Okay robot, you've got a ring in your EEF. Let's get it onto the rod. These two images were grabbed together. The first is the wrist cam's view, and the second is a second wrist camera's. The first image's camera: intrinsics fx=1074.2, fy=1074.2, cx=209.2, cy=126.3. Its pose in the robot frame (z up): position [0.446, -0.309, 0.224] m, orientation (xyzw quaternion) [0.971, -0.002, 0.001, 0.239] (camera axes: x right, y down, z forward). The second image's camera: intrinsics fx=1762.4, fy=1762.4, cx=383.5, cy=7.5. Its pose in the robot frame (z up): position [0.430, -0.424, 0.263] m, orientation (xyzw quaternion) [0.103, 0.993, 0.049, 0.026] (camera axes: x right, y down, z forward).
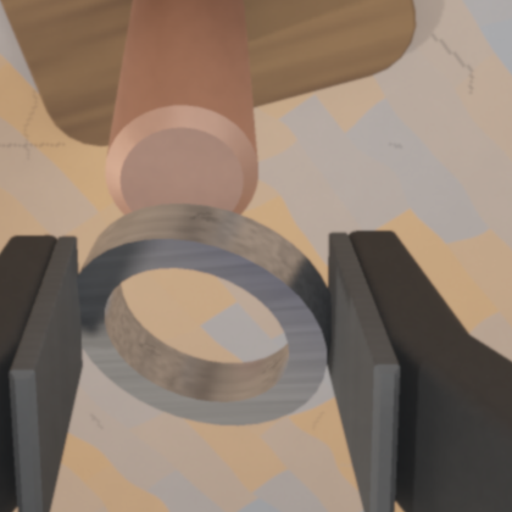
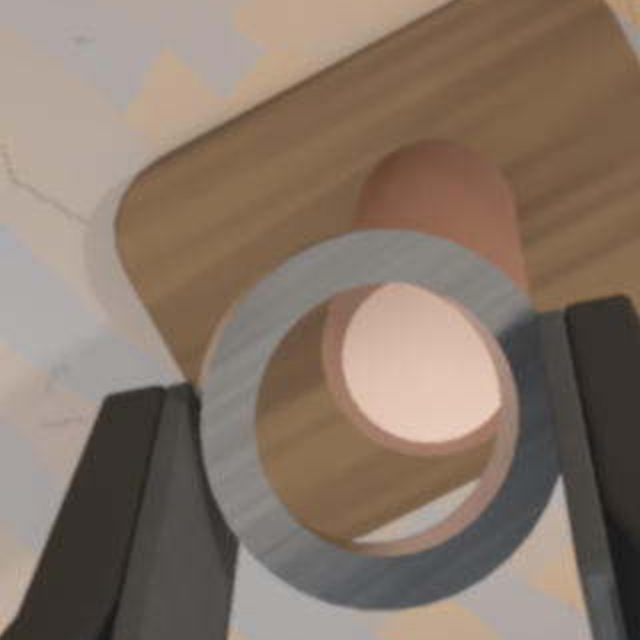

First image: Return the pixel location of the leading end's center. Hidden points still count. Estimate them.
[208, 299]
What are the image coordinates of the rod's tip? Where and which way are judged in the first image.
[181, 182]
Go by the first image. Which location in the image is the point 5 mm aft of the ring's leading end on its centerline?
[196, 333]
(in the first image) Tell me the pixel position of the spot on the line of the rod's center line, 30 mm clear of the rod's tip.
[175, 334]
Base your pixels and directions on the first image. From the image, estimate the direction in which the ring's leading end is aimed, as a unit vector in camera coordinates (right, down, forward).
[0.25, -0.59, 0.77]
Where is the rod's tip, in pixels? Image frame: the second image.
[428, 358]
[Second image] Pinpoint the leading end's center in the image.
[375, 409]
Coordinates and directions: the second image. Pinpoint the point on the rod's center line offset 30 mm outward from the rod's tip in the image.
[421, 483]
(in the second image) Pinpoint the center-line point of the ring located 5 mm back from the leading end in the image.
[386, 417]
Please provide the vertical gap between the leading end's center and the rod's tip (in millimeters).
20 mm
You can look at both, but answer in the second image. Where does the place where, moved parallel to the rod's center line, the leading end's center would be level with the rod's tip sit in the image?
[385, 334]
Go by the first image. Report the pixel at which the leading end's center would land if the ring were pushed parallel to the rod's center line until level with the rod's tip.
[208, 201]
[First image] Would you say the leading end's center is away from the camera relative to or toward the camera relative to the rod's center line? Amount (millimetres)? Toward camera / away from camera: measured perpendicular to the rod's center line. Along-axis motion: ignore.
away, 3 mm
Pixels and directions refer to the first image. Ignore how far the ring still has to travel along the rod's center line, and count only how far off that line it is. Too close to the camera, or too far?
Too far.
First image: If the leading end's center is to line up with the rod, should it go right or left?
left
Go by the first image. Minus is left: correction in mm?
-3 mm
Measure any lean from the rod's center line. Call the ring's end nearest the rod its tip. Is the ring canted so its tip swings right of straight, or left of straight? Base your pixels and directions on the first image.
Right
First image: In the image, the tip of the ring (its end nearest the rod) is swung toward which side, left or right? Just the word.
right
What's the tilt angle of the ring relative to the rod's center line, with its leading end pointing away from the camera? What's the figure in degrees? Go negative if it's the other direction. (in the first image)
-10
